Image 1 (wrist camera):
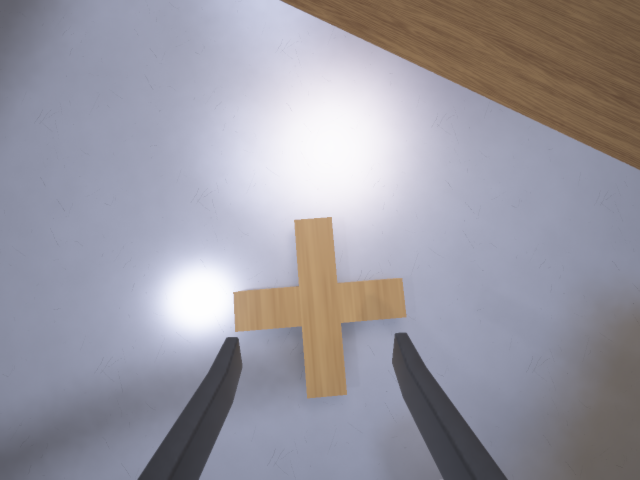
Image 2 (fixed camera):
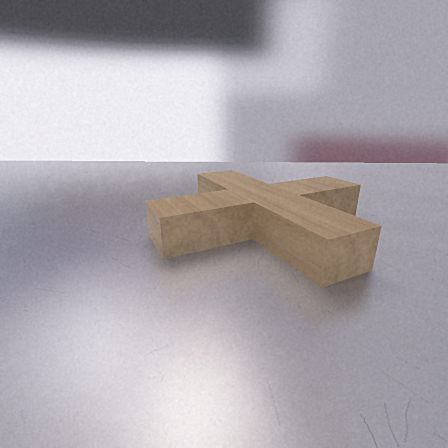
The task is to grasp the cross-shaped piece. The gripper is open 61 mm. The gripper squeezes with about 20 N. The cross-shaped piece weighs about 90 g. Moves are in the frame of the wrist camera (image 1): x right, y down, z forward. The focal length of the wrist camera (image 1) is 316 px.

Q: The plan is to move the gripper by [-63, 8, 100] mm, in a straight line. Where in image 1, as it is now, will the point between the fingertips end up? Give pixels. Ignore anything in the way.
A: [229, 312]

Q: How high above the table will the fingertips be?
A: 36 mm

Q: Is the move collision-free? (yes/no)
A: yes

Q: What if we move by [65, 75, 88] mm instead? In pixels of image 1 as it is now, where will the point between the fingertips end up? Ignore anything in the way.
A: [414, 416]

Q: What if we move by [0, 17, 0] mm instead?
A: [317, 393]

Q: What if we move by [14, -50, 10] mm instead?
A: [348, 226]
